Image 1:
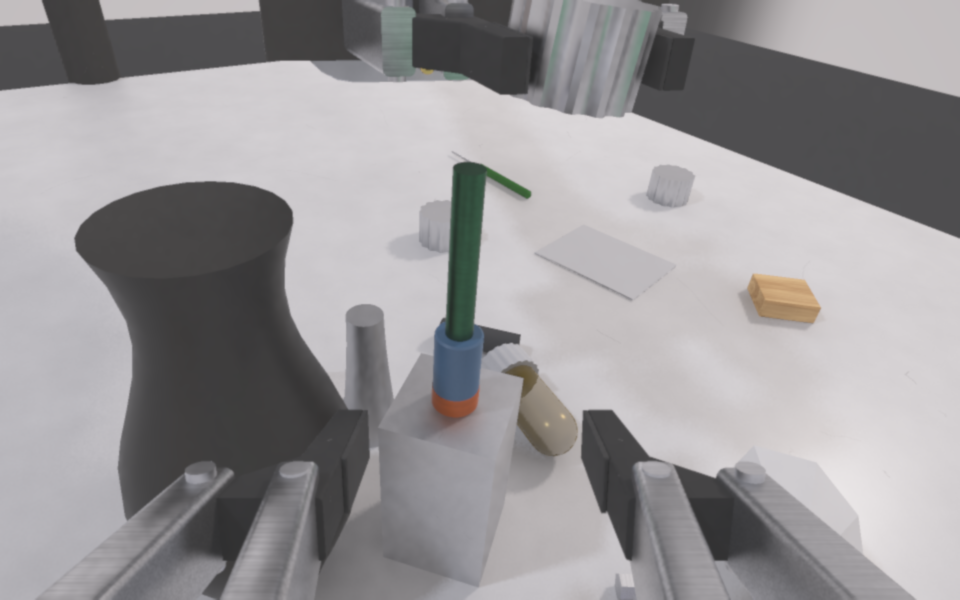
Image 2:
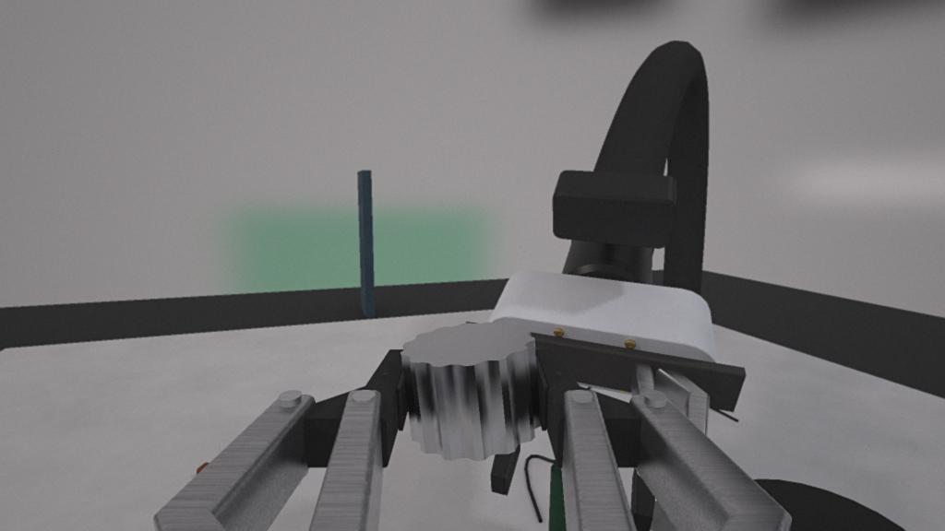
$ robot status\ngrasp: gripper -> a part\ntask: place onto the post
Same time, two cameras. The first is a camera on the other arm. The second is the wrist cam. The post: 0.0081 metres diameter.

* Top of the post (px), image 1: x=469, y=168
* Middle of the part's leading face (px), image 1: x=564, y=95
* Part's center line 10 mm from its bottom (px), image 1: x=574, y=51
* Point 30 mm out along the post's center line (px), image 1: x=478, y=31
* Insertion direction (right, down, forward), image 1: [-0.07, 0.81, 0.58]
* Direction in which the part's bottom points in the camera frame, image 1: [-0.17, 0.82, 0.54]
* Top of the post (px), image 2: x=566, y=469
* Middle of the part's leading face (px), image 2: x=476, y=424
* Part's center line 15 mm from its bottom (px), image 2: x=470, y=367
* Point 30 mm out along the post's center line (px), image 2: x=570, y=361
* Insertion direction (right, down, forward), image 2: [-0.01, 0.99, 0.15]
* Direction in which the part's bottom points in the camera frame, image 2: [0.10, 0.98, 0.16]
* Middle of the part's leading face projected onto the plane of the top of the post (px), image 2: x=475, y=478
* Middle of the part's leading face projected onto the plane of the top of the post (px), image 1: x=555, y=155

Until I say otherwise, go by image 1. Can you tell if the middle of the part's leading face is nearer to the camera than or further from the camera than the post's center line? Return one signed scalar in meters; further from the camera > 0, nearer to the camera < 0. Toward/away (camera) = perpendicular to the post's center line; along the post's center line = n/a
0.0136

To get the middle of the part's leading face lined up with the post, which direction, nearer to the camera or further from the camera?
Nearer

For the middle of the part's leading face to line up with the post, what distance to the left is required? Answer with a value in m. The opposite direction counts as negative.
0.0203

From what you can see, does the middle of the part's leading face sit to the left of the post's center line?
No

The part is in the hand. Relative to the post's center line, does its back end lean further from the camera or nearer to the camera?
Further

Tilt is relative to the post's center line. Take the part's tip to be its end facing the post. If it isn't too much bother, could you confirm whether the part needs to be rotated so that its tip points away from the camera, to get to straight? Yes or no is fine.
Yes
